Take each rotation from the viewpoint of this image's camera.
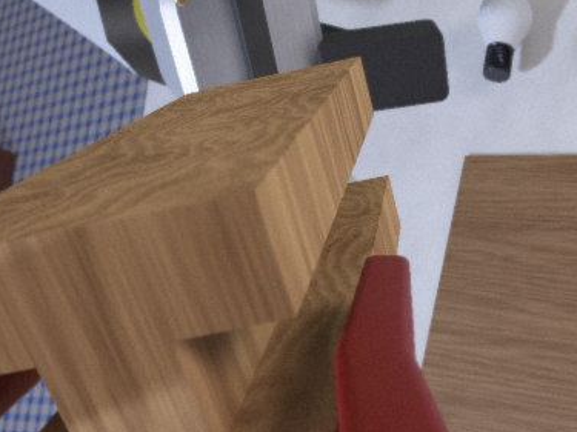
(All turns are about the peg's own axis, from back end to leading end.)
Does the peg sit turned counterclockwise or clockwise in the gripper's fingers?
Counterclockwise
